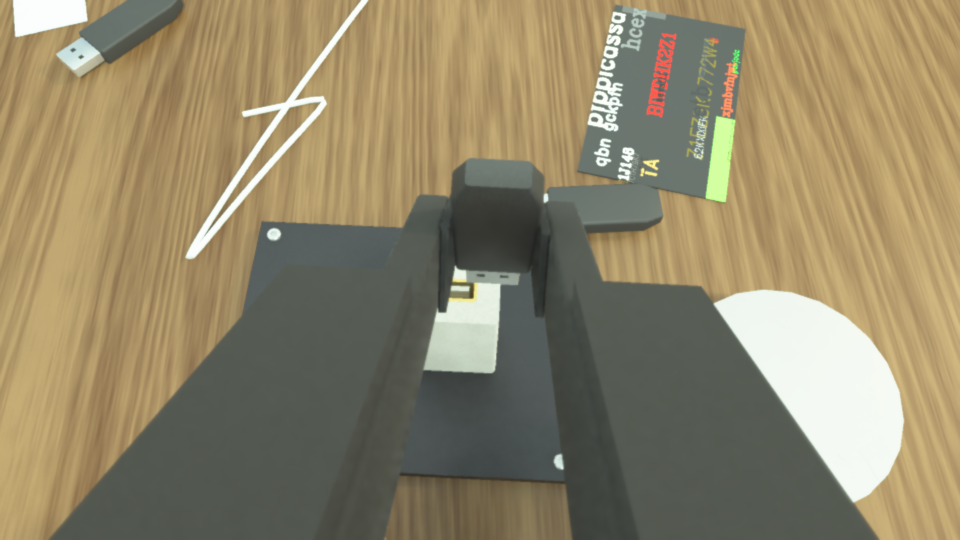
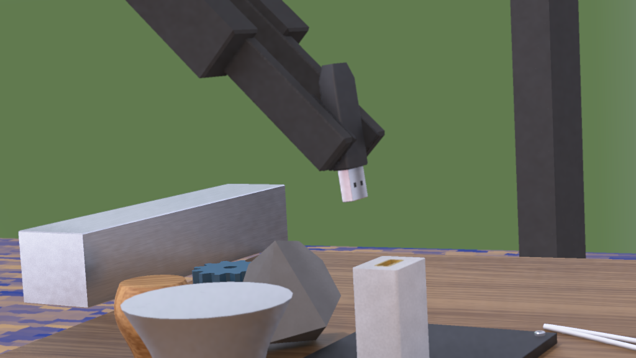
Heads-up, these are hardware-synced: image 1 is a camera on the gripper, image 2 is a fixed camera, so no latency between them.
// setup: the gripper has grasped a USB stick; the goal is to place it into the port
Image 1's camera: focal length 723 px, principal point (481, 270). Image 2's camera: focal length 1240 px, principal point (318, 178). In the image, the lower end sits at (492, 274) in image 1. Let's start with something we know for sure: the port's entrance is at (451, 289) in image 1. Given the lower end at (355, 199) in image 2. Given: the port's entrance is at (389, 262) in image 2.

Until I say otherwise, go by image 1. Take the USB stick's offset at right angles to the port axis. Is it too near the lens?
Yes
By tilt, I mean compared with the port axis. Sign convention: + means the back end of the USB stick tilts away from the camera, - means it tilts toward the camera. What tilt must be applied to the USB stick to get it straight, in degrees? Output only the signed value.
+7
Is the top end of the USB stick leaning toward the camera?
Yes
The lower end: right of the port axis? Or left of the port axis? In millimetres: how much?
Right, 10 mm
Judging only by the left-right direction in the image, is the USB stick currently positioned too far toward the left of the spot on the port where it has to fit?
No
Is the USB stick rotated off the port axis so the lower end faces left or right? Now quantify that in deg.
0°
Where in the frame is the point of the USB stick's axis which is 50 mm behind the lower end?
(498, 176)
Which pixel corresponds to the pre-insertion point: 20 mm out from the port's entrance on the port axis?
(448, 255)
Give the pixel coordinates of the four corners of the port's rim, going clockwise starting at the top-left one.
(428, 280), (474, 282), (473, 299), (427, 297)
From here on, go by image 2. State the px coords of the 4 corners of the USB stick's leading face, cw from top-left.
(342, 202), (357, 198), (368, 196), (353, 201)
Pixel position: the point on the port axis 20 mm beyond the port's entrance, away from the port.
(386, 210)
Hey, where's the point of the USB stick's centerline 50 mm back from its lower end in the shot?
(334, 66)
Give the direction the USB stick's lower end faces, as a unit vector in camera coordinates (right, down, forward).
[0.16, 0.99, 0.06]
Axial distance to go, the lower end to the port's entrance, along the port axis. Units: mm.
26 mm
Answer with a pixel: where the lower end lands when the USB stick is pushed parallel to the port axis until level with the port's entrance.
(358, 267)
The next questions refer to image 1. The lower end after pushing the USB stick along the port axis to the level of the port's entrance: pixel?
(490, 317)
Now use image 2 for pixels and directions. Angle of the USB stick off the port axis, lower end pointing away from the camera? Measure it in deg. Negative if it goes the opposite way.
-3
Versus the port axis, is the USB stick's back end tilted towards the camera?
No
